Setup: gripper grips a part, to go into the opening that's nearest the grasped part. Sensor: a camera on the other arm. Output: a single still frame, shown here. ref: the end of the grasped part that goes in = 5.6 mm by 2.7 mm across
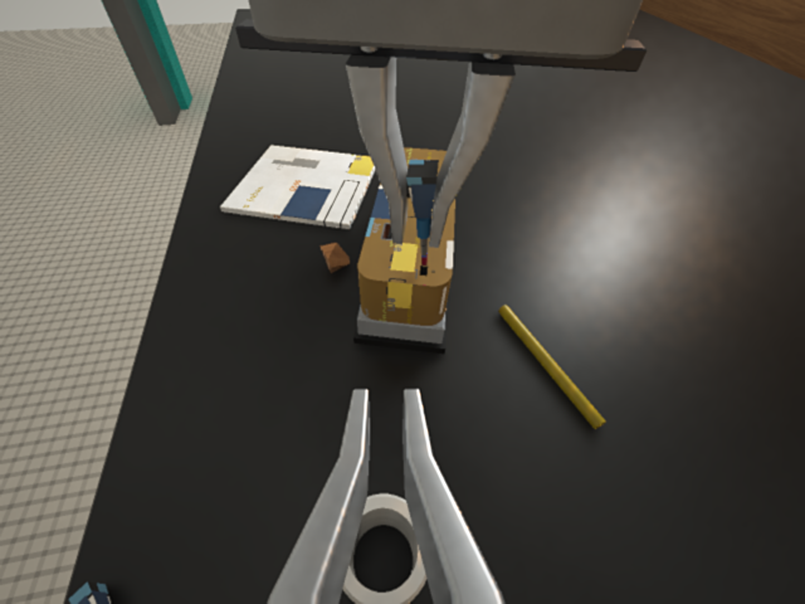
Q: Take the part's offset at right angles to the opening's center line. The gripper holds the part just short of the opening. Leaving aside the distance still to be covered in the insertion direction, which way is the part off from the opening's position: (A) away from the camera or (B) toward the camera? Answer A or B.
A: A
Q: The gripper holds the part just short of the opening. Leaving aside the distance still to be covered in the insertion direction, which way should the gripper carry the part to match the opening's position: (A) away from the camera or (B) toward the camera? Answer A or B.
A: B
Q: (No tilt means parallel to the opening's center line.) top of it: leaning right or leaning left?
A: left
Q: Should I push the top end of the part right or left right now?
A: Right
